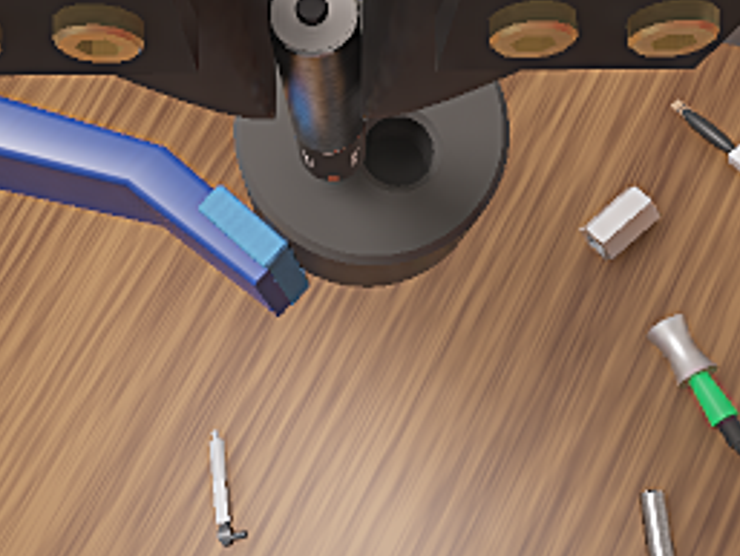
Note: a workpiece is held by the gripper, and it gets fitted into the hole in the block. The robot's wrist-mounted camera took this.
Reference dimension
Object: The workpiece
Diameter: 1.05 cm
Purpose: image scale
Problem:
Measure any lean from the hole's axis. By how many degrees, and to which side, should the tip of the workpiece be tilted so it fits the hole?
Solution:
4° to the left
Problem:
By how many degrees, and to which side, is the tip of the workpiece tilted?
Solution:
4° to the right
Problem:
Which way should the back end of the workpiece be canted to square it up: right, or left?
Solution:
It should be canted right.
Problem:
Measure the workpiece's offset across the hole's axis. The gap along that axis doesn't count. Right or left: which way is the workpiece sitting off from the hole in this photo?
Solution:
left
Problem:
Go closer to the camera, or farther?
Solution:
Farther.
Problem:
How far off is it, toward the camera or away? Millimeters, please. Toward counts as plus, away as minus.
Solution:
+2.0 mm
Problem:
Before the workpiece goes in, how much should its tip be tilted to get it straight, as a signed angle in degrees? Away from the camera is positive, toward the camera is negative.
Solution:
+3°
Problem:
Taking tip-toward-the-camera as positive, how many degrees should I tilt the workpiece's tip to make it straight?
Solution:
-3 degrees
